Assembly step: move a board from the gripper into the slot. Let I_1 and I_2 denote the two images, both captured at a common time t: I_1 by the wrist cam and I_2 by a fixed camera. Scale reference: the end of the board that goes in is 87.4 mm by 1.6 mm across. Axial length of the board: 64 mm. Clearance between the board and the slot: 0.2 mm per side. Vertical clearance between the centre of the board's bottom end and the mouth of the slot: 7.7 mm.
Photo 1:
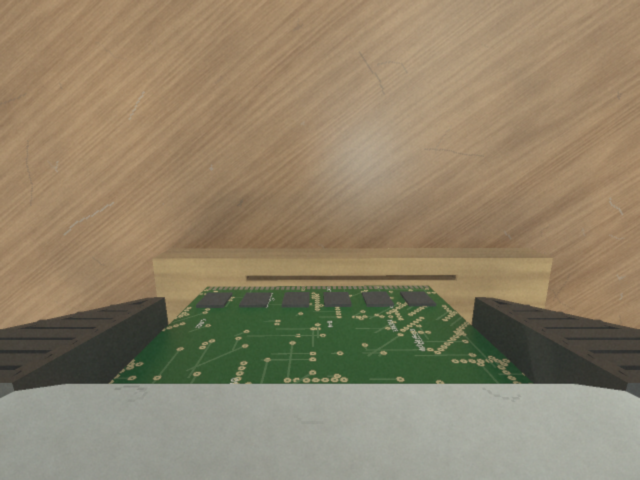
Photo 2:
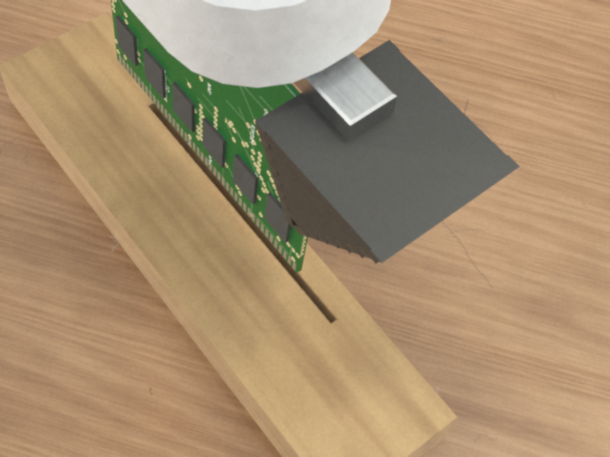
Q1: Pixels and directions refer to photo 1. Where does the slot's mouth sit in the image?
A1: [351, 278]
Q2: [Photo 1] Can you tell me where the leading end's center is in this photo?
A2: [318, 287]
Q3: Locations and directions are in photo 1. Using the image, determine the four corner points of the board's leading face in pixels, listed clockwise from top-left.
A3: [212, 286], [422, 285], [422, 289], [212, 290]
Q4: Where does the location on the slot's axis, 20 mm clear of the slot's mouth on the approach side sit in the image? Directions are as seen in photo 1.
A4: [357, 296]
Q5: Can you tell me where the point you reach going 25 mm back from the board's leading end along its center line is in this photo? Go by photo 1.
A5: [319, 313]
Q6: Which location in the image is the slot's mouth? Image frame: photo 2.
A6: [237, 205]
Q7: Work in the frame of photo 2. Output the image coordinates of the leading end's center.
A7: [204, 159]
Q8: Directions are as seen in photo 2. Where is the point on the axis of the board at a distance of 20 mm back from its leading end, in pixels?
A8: [204, 115]
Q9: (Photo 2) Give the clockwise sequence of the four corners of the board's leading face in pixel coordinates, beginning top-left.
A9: [121, 64], [125, 61], [296, 264], [291, 267]
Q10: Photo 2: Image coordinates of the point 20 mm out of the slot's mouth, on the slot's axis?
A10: [236, 166]
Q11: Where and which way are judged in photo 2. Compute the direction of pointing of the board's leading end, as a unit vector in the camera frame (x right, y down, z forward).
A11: [-0.10, 0.51, 0.85]
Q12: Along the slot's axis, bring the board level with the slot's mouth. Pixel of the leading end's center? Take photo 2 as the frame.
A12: [205, 174]
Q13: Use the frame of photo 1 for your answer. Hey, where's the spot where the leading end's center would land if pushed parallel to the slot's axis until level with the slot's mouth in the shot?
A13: [318, 281]
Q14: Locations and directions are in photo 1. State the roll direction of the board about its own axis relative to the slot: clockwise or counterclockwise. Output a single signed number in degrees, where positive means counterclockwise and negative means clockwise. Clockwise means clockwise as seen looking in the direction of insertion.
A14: 0
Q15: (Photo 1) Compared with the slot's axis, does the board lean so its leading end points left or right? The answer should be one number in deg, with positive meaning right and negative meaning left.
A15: -1
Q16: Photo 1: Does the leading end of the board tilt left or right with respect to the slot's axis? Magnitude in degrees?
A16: left, 1°
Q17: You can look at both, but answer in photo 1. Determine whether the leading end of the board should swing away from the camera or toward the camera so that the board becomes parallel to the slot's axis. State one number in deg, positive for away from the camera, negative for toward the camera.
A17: -2
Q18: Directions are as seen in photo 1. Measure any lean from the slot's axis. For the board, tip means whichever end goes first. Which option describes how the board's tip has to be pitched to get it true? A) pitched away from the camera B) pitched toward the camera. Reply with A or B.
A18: B
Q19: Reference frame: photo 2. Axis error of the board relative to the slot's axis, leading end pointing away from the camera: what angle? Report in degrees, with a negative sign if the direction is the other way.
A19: -1
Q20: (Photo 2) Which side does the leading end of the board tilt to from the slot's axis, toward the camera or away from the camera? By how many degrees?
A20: toward, 1°
